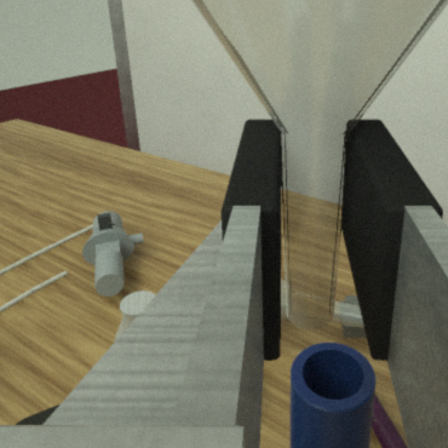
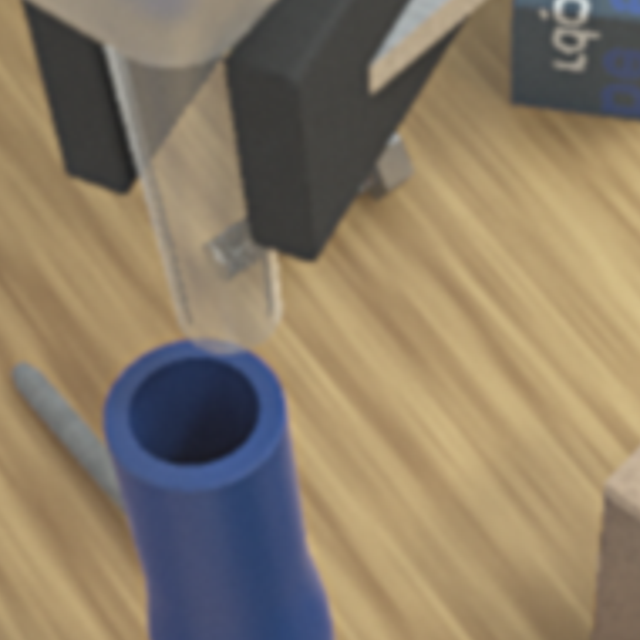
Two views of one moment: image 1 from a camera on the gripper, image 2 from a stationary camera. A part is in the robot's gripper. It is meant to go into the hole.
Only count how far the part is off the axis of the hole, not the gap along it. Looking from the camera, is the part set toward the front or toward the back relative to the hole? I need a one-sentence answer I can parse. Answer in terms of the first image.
It is set toward the front.

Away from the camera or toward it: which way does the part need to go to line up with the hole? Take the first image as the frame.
away

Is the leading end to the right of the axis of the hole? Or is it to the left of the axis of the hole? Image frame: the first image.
left

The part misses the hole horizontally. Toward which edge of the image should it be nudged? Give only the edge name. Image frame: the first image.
right

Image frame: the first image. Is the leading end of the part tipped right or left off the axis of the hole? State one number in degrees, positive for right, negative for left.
0.0

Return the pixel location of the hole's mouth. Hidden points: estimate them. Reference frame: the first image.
[332, 373]

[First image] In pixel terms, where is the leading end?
[310, 312]

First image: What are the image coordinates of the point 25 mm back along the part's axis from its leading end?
[312, 209]

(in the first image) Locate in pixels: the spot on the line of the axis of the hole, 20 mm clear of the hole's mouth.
[336, 303]

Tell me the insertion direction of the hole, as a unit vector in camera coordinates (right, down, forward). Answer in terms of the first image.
[0.00, 0.93, 0.36]

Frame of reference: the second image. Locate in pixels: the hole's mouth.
[194, 411]

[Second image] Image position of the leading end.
[229, 311]

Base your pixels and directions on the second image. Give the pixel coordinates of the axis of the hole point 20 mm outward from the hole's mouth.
[169, 297]

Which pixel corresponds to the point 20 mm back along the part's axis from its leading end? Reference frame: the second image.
[206, 179]

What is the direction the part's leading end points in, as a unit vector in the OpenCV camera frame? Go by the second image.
[0.00, 0.49, 0.87]

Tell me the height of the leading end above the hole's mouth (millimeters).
19.0

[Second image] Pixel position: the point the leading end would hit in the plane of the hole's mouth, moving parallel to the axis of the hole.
[248, 418]

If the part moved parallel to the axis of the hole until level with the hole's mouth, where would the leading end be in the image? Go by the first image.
[308, 378]
